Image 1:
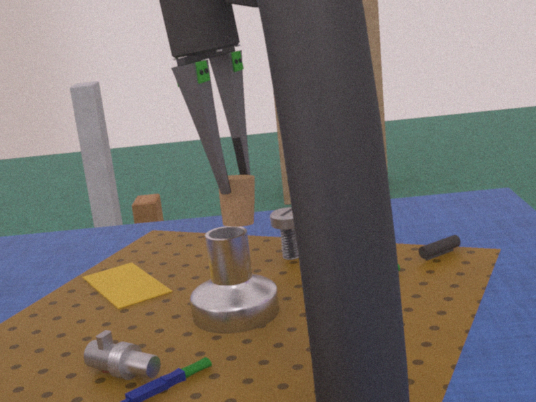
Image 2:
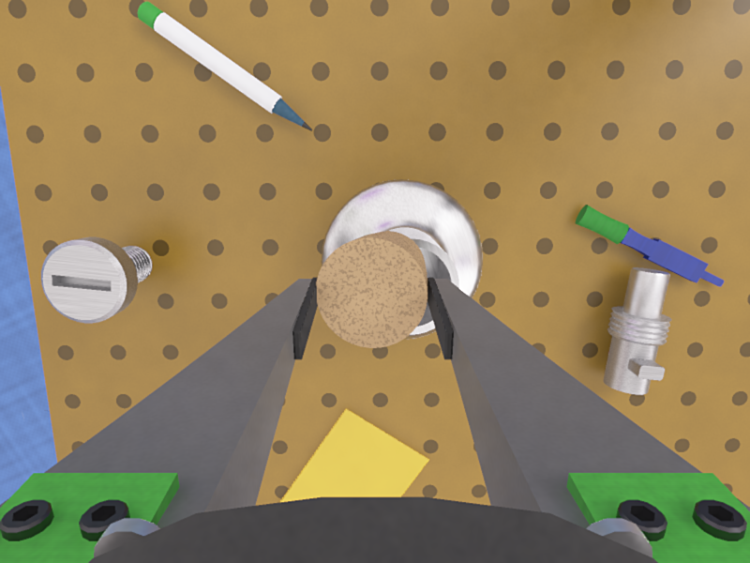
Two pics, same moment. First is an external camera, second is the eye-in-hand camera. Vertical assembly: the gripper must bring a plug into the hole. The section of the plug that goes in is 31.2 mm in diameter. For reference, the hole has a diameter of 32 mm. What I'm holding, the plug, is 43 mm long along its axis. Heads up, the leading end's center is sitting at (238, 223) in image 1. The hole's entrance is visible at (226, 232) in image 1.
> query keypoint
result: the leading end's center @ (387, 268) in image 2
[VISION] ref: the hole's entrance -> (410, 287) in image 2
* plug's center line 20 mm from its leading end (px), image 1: (237, 201)
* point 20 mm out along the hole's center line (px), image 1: (223, 211)
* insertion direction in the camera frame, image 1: [0.10, 0.95, 0.28]
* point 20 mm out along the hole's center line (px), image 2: (414, 299)
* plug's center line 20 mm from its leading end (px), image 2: (380, 279)
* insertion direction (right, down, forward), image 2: [0.00, -0.21, 0.98]
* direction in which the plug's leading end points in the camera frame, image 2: [0.15, -0.21, 0.97]
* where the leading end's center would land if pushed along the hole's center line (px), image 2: (387, 265)
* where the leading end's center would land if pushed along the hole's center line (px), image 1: (239, 229)

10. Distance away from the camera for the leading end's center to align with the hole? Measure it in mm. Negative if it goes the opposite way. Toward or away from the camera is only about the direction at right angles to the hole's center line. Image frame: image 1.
-3.6

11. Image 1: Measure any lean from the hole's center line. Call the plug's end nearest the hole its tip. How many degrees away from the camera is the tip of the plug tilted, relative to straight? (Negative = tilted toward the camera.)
-7°

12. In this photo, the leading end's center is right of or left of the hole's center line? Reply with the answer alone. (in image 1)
right

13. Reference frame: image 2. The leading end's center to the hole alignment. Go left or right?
right

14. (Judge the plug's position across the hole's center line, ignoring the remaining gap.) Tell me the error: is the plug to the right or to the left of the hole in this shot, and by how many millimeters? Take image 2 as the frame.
To the left, 9.0 millimeters
